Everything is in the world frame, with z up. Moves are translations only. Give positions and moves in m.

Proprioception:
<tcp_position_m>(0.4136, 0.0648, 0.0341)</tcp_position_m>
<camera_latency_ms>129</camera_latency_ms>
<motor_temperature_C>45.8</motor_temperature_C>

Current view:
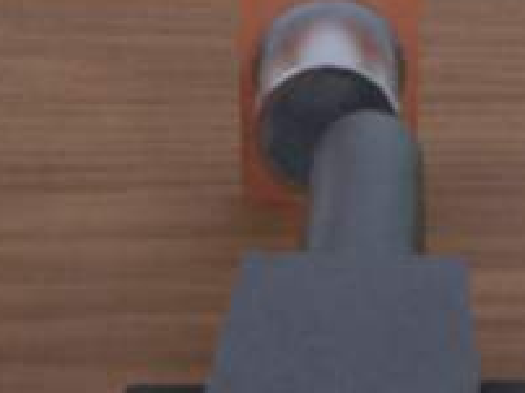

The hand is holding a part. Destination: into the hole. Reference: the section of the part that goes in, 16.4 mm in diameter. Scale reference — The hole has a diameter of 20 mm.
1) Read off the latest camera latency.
129 ms

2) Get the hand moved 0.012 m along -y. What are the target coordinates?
(0.4136, 0.0528, 0.0341)
